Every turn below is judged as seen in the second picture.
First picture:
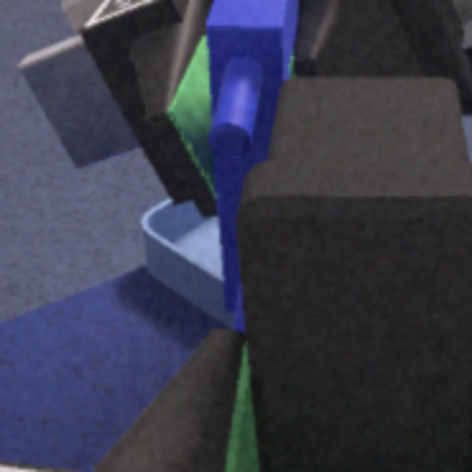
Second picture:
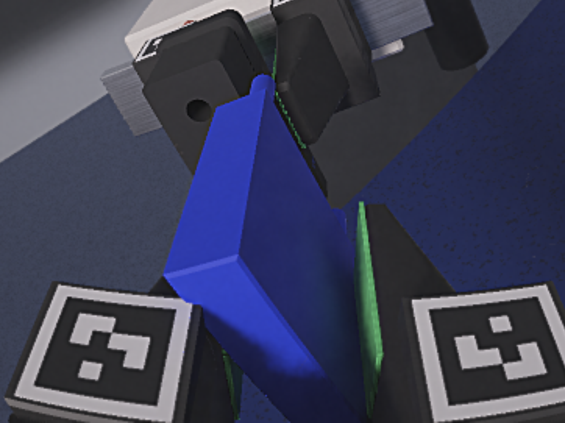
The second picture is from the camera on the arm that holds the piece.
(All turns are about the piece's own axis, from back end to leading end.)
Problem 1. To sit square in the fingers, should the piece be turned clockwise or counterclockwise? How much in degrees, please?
Clockwise, 25°

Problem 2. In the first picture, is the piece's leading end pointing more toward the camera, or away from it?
Toward

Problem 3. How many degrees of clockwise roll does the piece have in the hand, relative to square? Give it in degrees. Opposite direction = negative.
-25
